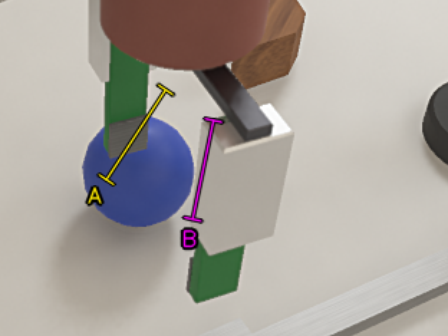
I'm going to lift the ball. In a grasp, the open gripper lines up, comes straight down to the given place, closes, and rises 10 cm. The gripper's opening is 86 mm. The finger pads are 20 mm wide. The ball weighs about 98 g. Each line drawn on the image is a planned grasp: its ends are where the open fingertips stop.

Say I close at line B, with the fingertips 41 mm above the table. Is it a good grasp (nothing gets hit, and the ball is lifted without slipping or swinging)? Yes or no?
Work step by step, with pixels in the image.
Open fingertips: (192, 219) and (213, 120)
Way in: clear.
The fingers overlap it by 11 mm from their tips.
They only catch its edge, so the first finger pushes it aside.
Answer: No
